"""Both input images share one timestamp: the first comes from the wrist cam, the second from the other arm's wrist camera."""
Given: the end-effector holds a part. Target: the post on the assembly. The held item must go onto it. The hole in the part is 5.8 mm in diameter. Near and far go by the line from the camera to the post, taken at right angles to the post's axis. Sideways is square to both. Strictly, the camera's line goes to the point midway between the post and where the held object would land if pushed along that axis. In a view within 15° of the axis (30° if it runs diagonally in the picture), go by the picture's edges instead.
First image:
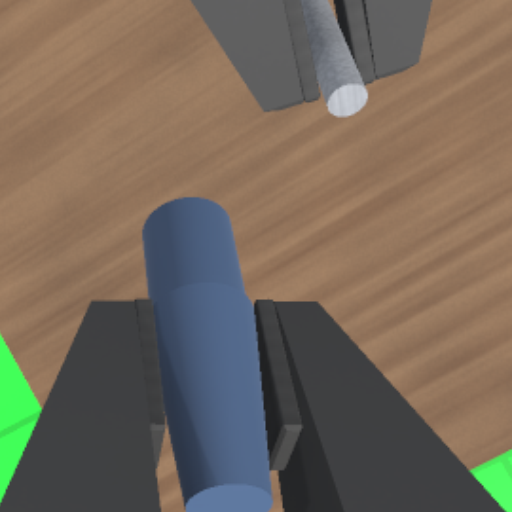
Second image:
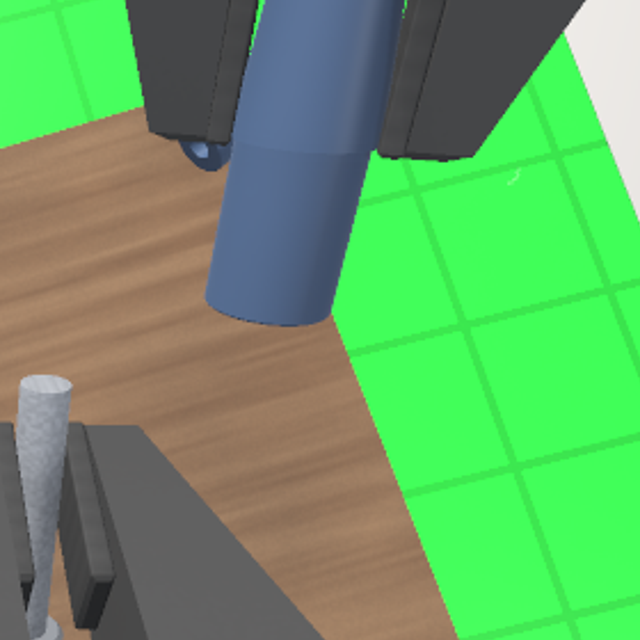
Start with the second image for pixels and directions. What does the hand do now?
Tilt the part's back end 3 deg further from the camera, pivoting on its leading end. Move the part 21.6 mm to the left and 17.8 mm nearer to the camera. Then guide it straight on.
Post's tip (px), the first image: (347, 100)
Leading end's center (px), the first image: (186, 230)
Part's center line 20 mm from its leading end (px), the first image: (201, 329)
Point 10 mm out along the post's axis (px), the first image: (366, 147)
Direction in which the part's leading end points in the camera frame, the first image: [0.00, -0.76, 0.65]
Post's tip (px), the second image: (46, 383)
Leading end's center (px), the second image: (266, 305)
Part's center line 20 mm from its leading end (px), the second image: (306, 121)
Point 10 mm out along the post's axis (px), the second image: (54, 291)
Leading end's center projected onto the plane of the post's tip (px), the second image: (257, 351)
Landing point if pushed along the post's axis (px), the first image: (181, 205)

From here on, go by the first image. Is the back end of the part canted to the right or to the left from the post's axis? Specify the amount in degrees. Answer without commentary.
0 deg
